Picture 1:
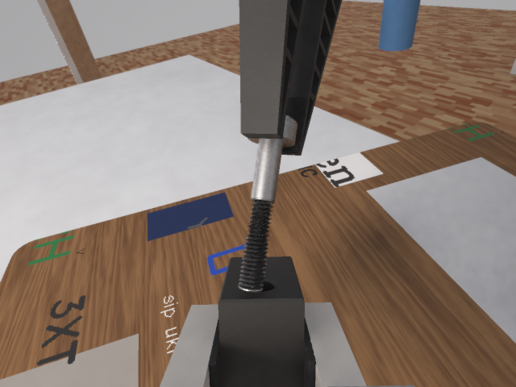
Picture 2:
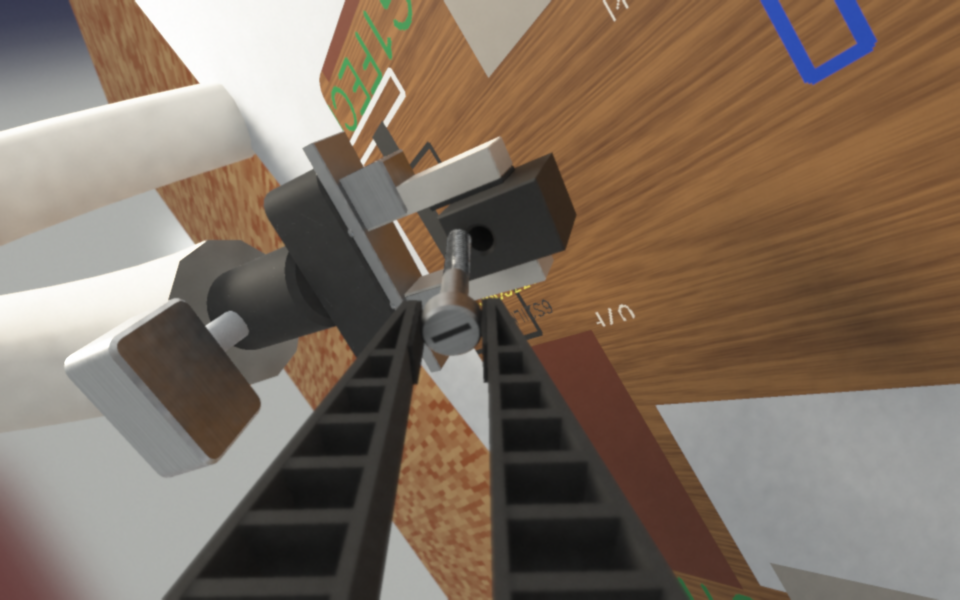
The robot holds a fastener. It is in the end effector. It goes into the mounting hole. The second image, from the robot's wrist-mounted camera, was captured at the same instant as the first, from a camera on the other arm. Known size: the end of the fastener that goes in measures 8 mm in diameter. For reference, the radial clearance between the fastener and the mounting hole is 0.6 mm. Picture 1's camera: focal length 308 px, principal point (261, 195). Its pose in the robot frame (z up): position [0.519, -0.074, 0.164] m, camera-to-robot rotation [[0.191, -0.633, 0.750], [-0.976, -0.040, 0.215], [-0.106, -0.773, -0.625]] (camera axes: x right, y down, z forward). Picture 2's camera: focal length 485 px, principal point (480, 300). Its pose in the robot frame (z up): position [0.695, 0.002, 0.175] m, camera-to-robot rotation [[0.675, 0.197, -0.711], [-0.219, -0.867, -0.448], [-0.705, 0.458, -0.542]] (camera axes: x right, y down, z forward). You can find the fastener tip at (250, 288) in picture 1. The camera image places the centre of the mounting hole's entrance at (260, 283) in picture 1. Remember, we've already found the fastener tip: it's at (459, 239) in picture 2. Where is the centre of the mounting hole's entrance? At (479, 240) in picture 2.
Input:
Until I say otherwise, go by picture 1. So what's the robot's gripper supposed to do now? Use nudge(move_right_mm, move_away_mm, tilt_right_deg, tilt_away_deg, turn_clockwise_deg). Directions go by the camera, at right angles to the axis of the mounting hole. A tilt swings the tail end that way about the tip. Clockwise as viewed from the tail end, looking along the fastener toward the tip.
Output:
nudge(3.1, 6.0, -9, -13, 0)
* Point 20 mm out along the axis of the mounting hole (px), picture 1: (259, 224)
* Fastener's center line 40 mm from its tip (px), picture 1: (268, 161)
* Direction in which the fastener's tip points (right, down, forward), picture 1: [-0.14, 0.99, -0.07]
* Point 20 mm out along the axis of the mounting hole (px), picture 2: (461, 265)
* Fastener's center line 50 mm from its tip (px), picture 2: (451, 324)
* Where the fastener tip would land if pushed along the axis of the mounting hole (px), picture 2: (460, 238)
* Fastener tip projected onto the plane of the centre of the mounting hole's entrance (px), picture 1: (250, 292)
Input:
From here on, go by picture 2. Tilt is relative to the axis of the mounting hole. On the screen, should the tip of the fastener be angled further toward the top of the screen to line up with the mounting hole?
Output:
No
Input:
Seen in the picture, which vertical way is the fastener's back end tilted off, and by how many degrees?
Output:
Down, 2°
